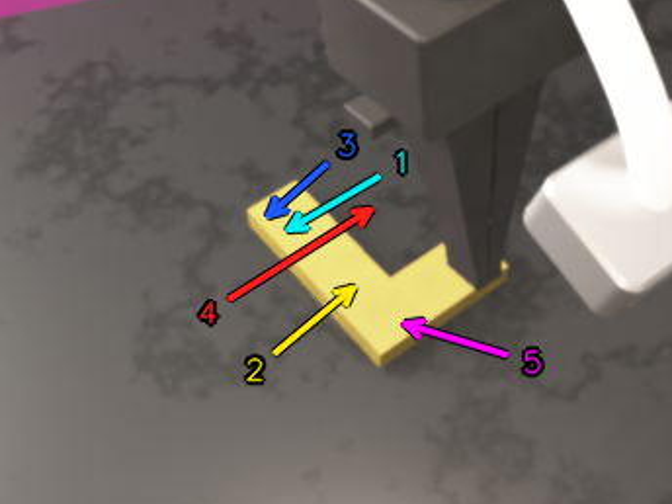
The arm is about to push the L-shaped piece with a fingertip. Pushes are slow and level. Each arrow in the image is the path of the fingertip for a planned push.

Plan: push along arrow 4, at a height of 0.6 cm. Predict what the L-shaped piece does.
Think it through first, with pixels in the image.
The push goes from [230, 298] to [370, 209].
In the image, it goes mostly right.
The center of mass is at [371, 273].
The push's line passes above the center of mass.
Pushing right, above the center of mass, turns it clockwise.
Answer: It slides, and turns clockwise by about 45° (seen from above).
